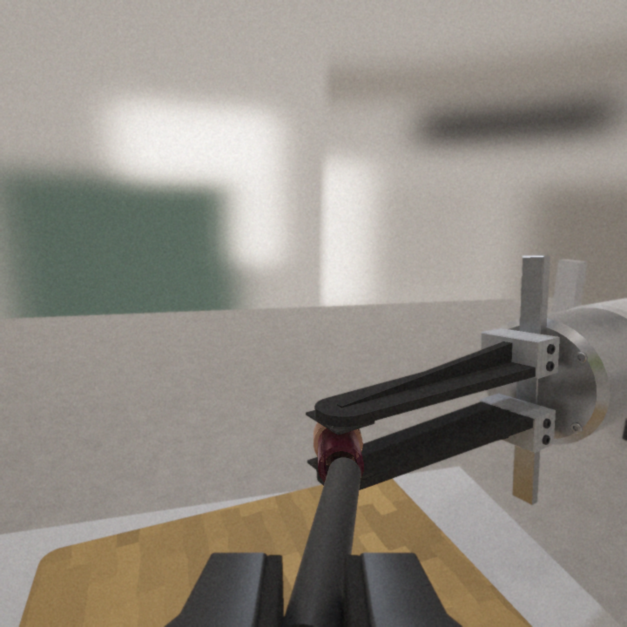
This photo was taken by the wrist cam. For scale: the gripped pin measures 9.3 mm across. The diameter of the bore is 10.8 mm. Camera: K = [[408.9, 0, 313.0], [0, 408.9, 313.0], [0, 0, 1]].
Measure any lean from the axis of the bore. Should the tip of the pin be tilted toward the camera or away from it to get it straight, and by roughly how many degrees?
Toward the camera, 5°
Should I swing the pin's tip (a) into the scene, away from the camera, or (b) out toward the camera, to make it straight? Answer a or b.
b
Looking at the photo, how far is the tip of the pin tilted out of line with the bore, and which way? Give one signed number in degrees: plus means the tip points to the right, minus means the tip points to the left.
9°
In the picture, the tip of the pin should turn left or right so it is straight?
left
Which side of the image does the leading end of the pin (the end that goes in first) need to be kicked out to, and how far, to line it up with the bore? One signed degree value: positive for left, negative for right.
9°
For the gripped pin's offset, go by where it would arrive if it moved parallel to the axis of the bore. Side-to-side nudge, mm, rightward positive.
-0.8 mm
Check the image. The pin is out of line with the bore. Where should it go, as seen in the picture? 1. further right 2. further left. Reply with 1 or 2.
2
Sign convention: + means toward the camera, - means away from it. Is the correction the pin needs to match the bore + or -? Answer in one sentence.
The correction is -.
